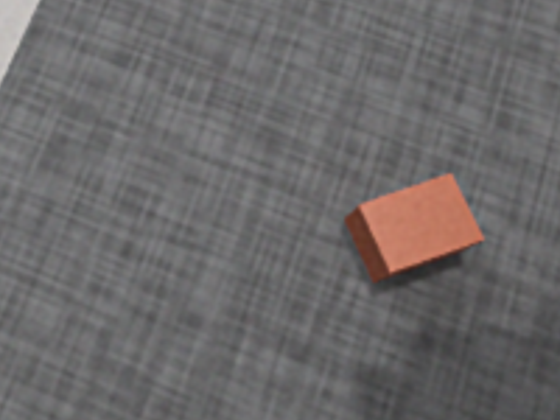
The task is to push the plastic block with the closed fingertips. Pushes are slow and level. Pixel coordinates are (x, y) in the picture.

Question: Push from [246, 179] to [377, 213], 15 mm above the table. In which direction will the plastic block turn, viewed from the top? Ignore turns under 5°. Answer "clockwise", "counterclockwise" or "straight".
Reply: straight
